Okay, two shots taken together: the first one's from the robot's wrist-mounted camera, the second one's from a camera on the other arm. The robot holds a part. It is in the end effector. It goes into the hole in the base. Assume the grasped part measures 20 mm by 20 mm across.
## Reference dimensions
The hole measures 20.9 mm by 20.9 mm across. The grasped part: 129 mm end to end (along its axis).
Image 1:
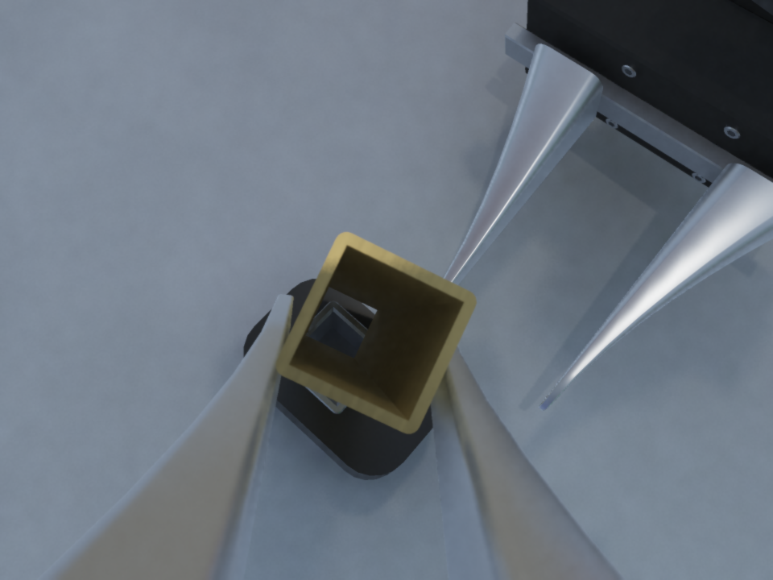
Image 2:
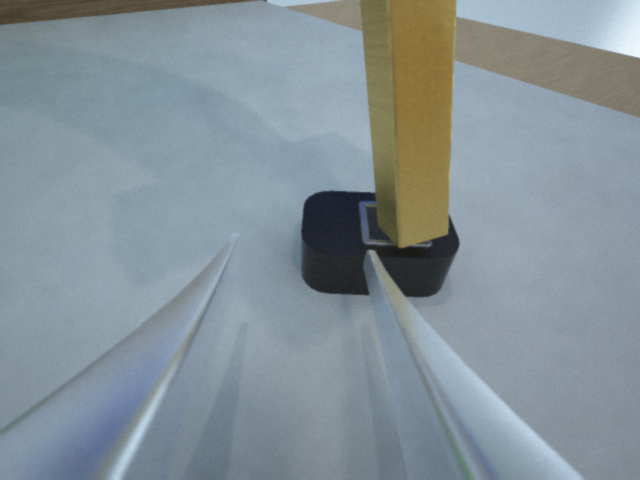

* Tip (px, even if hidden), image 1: [341, 322]
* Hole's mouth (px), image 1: [335, 355]
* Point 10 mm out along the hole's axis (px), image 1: [335, 348]
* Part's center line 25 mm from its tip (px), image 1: [344, 323]
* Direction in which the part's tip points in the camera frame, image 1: [-0.10, 0.04, 0.99]
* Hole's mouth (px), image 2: [393, 221]
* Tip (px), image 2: [411, 228]
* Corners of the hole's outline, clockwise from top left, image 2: [366, 204], [414, 206], [423, 240], [370, 237]
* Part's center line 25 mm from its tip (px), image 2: [409, 167]
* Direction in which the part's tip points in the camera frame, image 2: [0.16, 0.85, 0.50]
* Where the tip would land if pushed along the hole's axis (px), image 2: [409, 236]
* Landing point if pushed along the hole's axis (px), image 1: [341, 325]

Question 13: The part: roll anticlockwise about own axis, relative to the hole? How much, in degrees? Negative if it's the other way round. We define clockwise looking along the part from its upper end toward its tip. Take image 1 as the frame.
+17

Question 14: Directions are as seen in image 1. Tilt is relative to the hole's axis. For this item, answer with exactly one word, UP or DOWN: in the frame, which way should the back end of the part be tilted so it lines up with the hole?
UP

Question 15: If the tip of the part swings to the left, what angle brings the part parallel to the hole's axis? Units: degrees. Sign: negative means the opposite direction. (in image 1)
-1

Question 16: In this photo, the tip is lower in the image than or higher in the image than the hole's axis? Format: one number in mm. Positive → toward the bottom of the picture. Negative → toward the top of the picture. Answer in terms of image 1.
-9.7

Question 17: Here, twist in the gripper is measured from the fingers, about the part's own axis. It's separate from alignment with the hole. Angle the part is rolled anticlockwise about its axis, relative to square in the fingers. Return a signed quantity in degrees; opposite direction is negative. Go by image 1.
-18
